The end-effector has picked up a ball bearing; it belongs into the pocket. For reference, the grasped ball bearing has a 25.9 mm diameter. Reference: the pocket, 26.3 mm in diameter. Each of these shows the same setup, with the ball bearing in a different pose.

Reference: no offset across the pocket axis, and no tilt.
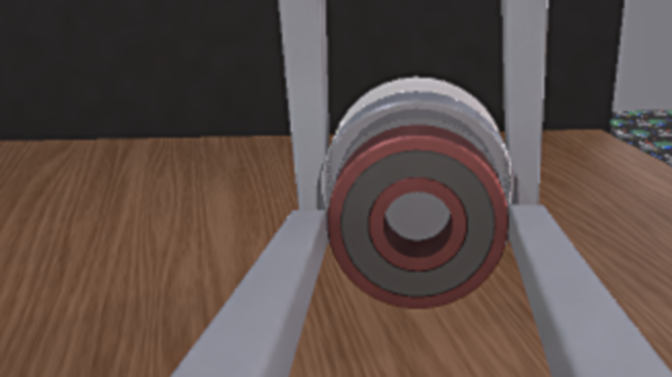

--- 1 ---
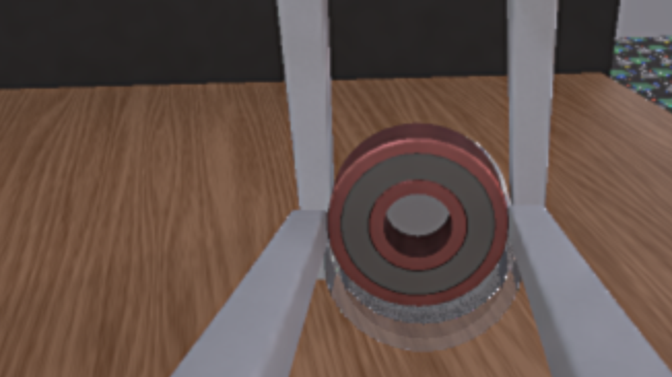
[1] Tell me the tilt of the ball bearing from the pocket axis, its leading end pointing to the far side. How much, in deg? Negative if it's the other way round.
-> 0

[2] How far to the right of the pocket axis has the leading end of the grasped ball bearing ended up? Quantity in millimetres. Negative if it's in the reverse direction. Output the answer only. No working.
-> -0.8

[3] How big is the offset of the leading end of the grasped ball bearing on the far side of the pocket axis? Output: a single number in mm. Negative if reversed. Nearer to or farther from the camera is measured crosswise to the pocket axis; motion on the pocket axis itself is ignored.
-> -11.0

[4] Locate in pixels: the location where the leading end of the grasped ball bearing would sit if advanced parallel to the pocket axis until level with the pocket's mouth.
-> (417, 200)

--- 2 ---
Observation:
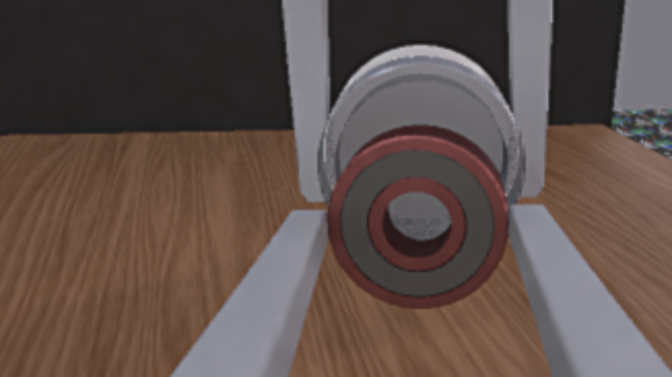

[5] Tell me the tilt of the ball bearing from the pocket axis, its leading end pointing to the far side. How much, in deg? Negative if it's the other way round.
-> 0

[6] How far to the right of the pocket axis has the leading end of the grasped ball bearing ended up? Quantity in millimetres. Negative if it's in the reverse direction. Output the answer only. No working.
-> -0.1

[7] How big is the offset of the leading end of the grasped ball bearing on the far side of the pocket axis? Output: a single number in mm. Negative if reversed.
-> +5.9

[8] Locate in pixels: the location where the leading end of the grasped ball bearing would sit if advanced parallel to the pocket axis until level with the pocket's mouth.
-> (421, 204)
